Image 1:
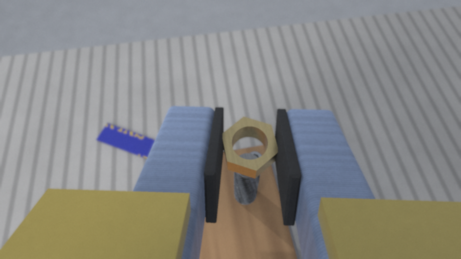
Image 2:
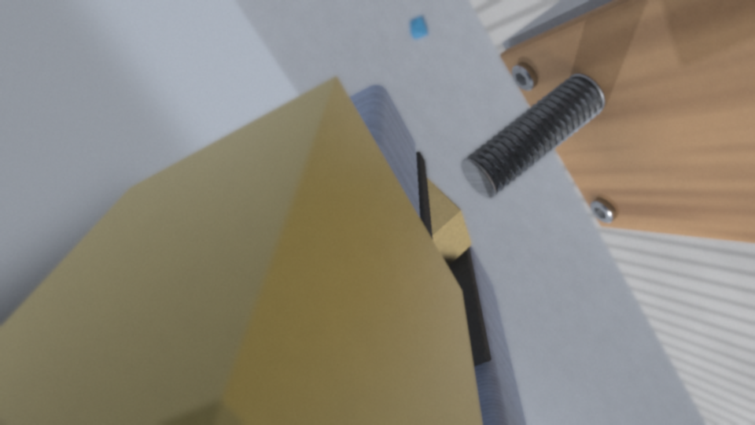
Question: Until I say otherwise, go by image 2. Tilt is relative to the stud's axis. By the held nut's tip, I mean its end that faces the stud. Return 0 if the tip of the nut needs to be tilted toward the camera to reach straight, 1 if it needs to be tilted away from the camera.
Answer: 0
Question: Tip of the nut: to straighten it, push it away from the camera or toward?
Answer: Toward
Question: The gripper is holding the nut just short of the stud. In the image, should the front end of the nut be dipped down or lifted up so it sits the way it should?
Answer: down
